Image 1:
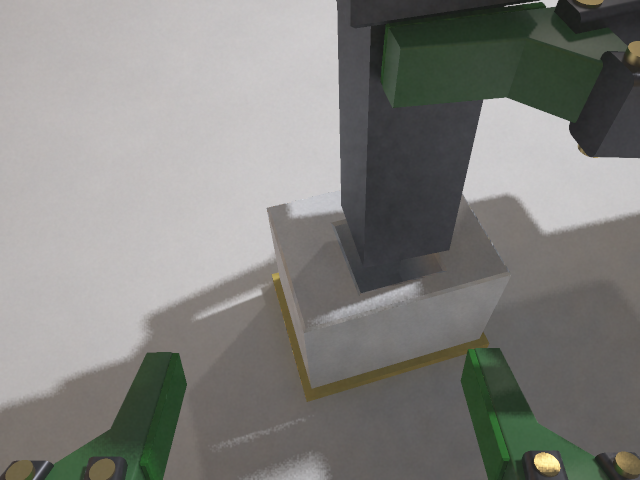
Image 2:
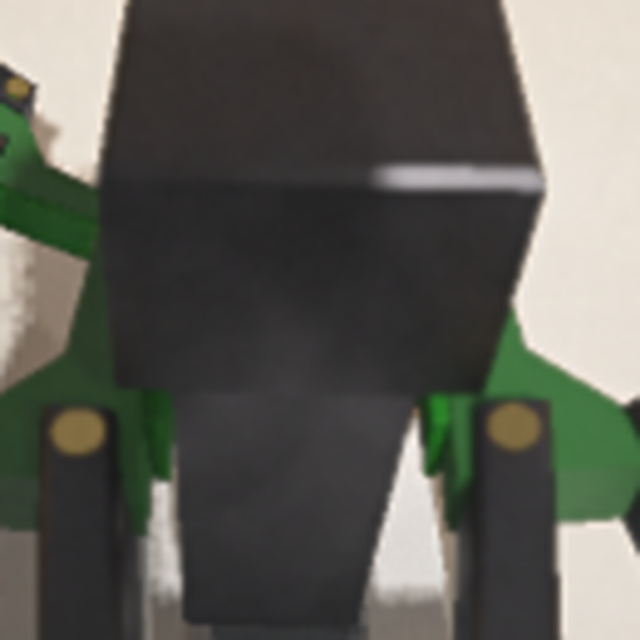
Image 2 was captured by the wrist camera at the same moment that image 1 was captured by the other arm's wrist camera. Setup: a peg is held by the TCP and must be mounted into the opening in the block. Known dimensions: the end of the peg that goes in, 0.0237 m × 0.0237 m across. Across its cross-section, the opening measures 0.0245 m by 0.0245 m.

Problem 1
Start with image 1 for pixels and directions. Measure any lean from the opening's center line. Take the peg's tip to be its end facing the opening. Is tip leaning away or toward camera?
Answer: toward
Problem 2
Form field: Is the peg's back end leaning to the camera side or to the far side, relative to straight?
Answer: The back end leans 5° to the far side.
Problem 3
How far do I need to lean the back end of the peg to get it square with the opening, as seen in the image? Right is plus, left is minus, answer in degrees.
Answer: 2°
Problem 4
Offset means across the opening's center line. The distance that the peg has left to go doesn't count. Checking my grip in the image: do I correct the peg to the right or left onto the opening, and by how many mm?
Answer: Left, 1.0 mm
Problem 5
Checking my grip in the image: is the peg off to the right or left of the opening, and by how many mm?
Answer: Right, 1.0 mm
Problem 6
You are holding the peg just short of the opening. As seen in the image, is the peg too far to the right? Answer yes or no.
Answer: Yes
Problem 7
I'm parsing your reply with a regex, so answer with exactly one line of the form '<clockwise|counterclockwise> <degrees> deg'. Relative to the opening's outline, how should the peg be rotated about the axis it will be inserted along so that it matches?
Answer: counterclockwise 3 deg
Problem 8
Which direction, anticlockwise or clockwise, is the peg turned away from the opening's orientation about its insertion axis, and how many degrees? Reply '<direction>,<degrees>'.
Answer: clockwise,3
